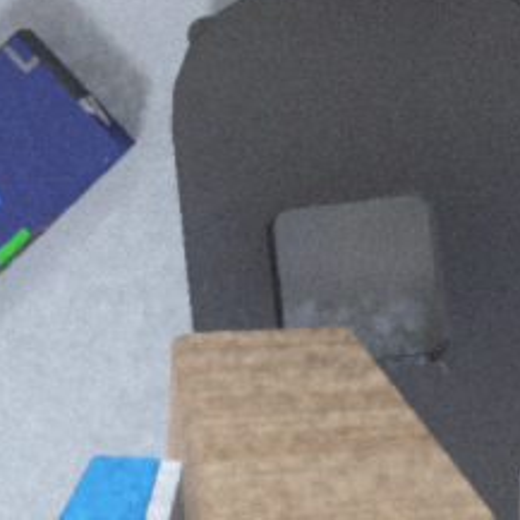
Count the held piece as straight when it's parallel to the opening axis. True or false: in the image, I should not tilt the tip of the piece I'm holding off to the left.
True
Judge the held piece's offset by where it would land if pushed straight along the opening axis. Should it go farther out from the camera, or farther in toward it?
Farther in toward the camera, 7 mm.
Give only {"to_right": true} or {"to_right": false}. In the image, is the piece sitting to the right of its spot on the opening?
{"to_right": false}
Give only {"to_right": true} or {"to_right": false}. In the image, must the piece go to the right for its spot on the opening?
{"to_right": true}
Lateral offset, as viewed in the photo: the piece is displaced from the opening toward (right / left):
Left
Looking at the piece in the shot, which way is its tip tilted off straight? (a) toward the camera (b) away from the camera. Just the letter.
b
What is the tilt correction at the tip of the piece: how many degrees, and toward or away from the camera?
4° toward the camera
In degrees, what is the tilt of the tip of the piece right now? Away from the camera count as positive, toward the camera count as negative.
+4°
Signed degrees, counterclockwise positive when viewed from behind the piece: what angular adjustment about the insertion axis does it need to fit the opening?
+8
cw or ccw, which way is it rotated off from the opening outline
cw
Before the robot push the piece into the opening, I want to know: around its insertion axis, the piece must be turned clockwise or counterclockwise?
Counterclockwise
